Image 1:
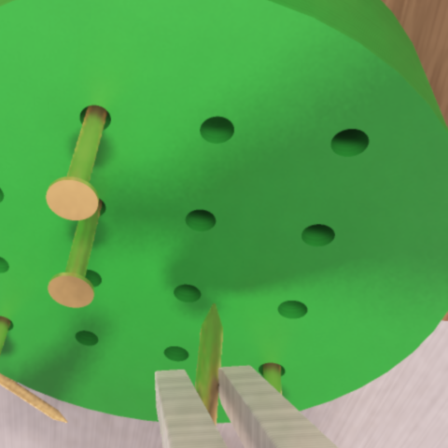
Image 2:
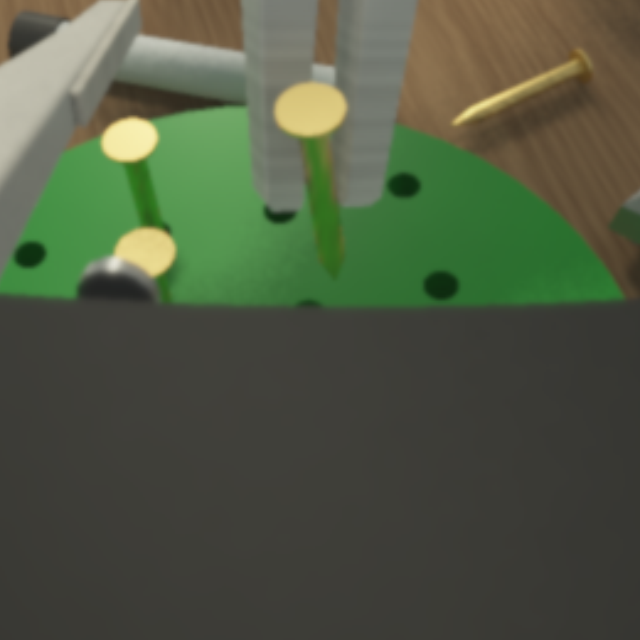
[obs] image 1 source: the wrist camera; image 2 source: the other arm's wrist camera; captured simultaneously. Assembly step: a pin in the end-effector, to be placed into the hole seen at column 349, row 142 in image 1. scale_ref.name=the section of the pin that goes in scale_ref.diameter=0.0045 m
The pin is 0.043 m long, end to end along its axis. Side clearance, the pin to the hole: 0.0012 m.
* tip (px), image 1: [214, 304]
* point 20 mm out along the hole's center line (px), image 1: [363, 206]
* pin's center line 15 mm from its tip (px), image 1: [209, 359]
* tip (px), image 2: [334, 278]
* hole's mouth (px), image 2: [403, 185]
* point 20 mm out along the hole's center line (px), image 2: [404, 119]
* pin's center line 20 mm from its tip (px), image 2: [324, 208]
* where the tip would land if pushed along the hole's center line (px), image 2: [340, 338]
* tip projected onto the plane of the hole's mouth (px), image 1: [216, 242]
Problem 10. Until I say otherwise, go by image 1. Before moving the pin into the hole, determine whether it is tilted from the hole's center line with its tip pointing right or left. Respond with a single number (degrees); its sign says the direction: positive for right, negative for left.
2.2
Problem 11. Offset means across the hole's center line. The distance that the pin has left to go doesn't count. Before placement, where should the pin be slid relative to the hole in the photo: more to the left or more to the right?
It should be slid more to the right.
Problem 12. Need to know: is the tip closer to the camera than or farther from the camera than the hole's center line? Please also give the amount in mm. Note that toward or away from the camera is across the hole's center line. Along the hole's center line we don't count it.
26 mm farther
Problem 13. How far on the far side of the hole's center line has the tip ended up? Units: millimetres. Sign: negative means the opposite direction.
26
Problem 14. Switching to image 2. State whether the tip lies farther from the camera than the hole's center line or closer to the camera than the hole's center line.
closer
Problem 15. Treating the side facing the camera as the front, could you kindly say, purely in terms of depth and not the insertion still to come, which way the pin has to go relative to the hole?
Toward the back
